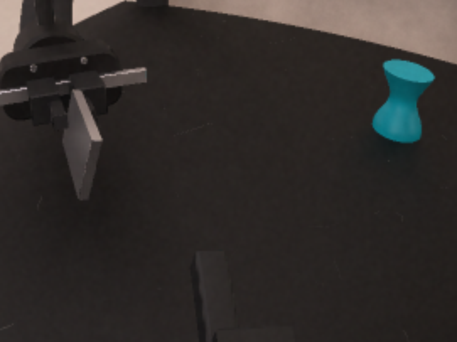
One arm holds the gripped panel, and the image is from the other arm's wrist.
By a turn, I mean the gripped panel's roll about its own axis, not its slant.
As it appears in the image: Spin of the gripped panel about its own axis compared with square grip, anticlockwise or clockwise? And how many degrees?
17° clockwise
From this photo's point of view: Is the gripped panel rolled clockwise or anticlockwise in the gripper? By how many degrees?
17° clockwise
